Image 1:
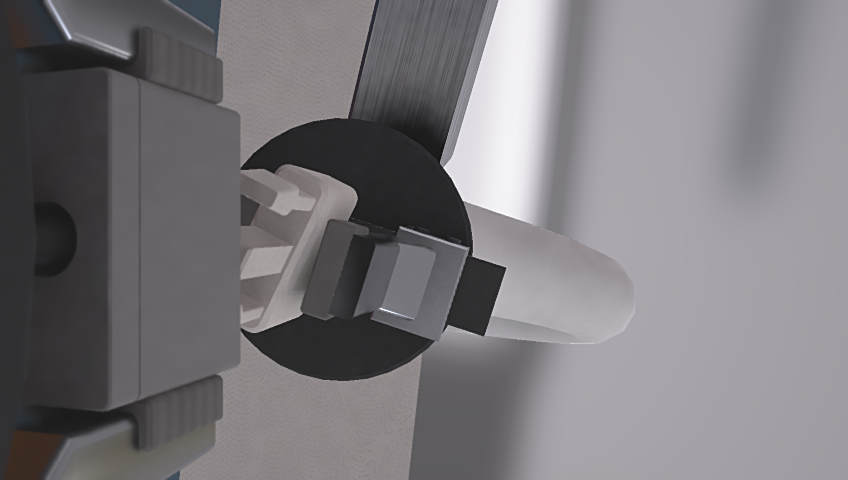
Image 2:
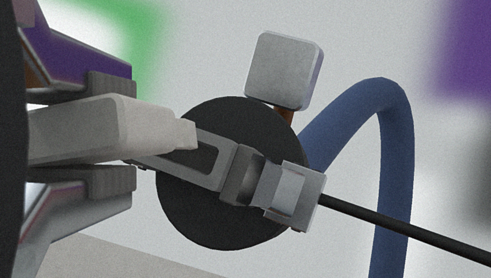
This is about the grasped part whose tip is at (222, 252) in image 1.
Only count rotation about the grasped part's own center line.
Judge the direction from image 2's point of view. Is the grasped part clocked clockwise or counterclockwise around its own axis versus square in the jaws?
counterclockwise

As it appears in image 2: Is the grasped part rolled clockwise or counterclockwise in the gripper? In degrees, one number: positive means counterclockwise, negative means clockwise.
9

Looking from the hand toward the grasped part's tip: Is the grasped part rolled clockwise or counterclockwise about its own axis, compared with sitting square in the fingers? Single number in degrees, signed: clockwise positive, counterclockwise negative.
-9

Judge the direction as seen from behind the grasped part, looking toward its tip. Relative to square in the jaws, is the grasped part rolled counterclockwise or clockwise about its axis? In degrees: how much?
9° counterclockwise
